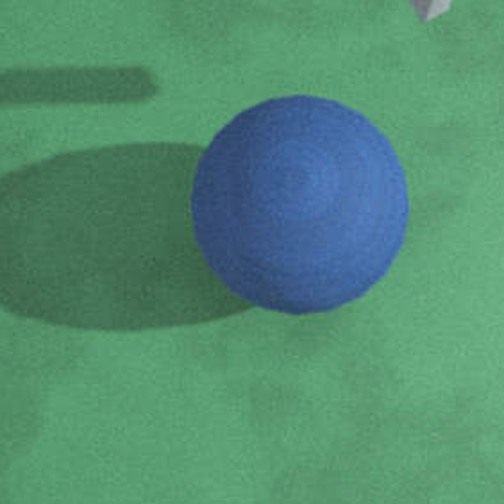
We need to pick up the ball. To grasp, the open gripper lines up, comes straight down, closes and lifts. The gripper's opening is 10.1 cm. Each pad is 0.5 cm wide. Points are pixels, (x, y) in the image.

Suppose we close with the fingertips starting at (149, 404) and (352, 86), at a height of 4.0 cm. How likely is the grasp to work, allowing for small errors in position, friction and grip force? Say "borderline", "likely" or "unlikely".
borderline
